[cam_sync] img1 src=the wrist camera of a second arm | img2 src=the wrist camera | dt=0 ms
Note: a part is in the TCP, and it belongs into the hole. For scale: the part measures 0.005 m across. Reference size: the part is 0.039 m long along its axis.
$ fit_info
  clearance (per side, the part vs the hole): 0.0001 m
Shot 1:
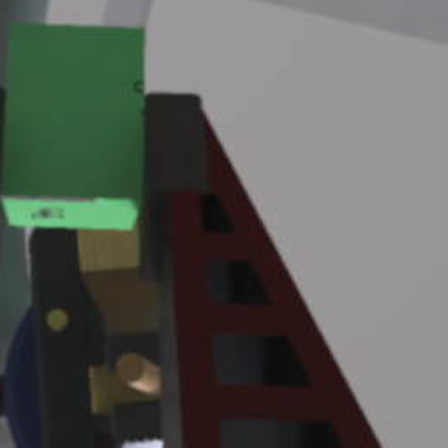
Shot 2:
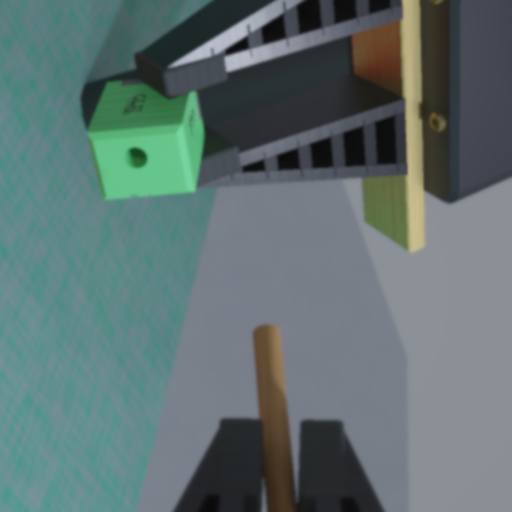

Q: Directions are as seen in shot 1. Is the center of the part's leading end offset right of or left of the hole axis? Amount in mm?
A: Right, 12 mm

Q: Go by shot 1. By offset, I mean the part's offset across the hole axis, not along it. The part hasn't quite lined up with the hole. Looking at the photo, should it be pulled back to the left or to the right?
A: It should be pulled back to the left.

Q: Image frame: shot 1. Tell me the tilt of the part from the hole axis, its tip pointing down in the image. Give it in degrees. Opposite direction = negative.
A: -4

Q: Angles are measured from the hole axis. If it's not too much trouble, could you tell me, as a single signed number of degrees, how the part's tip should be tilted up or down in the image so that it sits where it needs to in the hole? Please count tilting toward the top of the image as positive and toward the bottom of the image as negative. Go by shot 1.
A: -4°

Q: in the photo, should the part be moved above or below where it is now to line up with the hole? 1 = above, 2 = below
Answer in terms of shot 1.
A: 1

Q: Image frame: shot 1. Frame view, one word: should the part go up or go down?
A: up
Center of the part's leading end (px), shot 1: [130, 368]
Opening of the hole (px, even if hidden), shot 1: [59, 147]
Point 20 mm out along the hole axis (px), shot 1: [59, 171]
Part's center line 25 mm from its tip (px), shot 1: [155, 381]
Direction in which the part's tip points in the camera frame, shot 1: [-0.23, -0.41, -0.88]
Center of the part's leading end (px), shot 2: [266, 332]
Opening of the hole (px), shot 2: [135, 157]
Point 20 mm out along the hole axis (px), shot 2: [121, 204]
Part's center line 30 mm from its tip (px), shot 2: [279, 479]
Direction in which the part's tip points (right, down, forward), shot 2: [-0.07, -0.76, 0.65]
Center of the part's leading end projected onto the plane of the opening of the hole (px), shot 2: [272, 198]
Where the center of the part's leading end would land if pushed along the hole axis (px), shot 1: [148, 362]

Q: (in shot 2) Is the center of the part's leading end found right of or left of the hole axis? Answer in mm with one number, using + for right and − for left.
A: 31

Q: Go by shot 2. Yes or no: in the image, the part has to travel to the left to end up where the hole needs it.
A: Yes

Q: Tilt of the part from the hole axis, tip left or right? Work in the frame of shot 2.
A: Left
